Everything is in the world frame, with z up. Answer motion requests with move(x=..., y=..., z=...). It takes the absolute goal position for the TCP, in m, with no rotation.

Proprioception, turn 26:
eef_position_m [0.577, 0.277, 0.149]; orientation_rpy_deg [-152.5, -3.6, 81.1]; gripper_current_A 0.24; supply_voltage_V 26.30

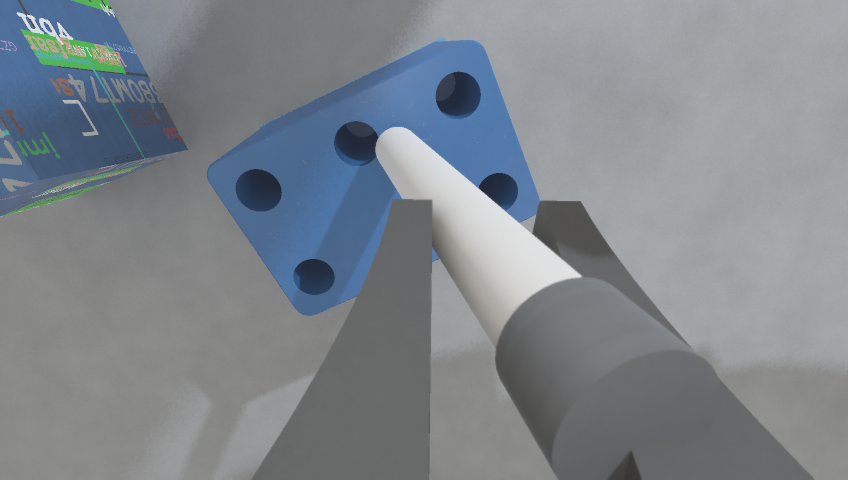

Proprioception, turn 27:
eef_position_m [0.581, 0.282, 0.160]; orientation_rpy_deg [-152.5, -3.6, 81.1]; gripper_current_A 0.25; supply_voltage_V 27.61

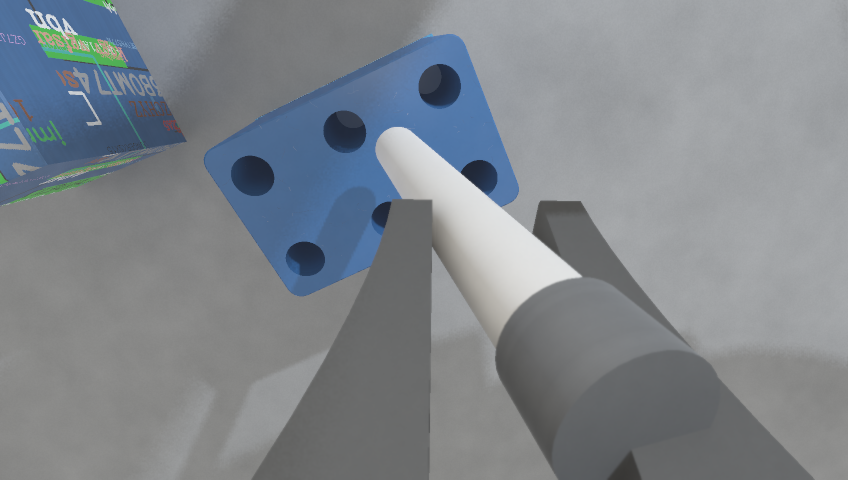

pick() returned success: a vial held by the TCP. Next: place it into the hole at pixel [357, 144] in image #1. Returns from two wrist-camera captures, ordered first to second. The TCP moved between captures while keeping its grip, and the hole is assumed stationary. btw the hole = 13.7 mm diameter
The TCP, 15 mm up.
move(x=0.581, y=0.282, z=0.175)
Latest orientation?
[-152.5, -3.6, 81.1]
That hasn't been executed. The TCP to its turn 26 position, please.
move(x=0.577, y=0.277, z=0.149)
